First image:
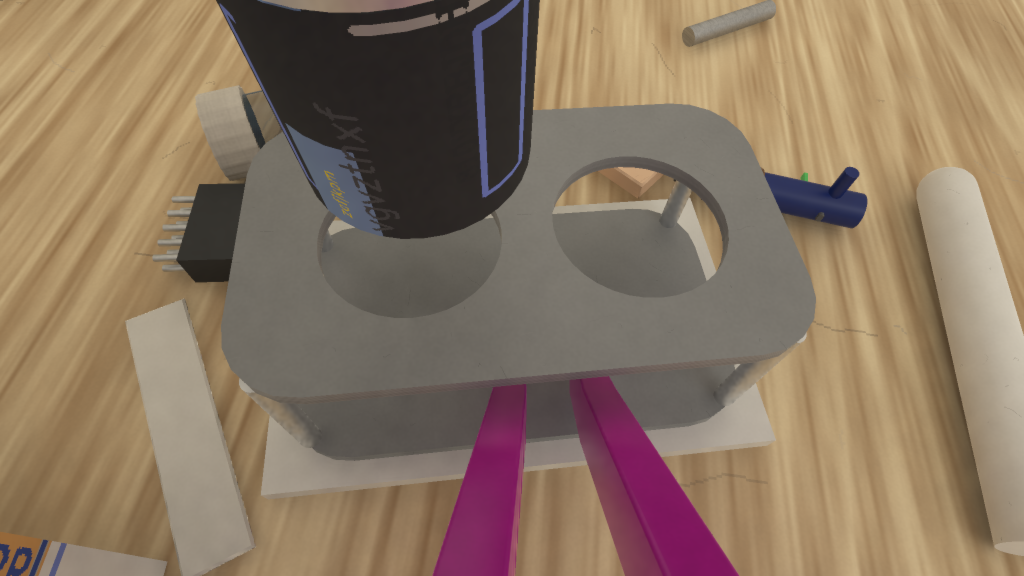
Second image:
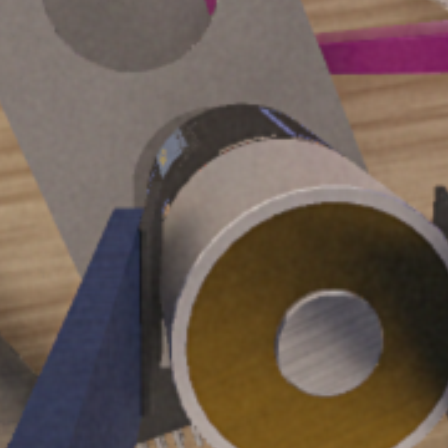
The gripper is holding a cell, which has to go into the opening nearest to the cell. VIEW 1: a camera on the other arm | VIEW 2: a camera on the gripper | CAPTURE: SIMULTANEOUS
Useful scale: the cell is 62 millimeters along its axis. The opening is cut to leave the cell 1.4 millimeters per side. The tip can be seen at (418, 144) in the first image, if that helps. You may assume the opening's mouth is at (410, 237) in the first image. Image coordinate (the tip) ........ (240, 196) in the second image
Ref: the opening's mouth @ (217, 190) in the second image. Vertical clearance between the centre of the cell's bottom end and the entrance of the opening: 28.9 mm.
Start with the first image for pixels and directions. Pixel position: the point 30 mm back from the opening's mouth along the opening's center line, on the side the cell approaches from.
(386, 118)
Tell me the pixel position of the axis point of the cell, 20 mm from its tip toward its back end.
(394, 26)
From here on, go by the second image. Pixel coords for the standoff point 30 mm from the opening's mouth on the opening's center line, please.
(225, 231)
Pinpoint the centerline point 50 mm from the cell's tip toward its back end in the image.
(303, 301)
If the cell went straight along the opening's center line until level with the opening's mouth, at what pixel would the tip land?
(230, 162)
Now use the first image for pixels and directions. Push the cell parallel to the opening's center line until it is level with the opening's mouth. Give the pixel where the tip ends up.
(434, 255)
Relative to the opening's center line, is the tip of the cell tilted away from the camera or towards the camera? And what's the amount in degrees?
away, 4°
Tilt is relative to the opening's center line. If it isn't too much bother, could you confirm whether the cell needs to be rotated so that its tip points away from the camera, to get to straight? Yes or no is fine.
No
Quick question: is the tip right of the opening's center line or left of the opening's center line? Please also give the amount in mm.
right, 4.0 mm
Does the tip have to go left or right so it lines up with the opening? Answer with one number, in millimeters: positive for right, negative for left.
-4.0
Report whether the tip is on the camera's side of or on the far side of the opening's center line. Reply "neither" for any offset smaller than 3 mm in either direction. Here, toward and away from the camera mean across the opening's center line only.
camera's side
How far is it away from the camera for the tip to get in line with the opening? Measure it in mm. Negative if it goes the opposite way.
5.2
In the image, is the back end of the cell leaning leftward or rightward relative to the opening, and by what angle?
Leftward, 2°
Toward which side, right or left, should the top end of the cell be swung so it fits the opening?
right
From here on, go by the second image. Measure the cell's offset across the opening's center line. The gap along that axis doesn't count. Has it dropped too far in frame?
No
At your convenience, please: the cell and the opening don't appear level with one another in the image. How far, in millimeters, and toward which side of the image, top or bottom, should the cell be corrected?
Toward the bottom, 5.9 mm
